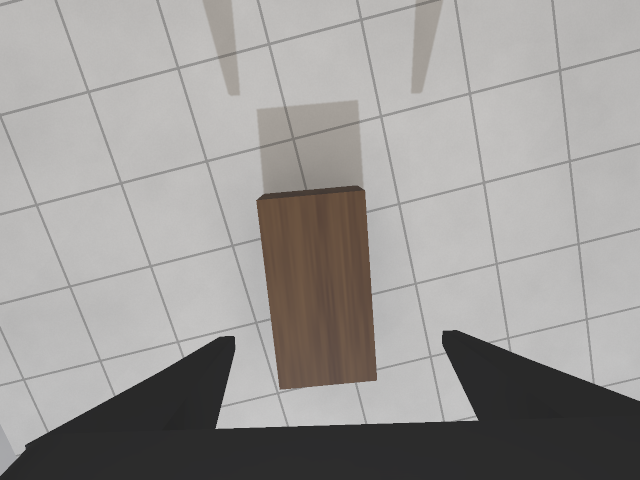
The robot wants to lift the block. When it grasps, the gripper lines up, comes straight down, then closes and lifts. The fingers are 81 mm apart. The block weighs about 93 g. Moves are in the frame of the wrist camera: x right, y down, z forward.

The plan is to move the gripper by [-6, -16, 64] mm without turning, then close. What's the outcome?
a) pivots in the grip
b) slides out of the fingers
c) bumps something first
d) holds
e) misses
d
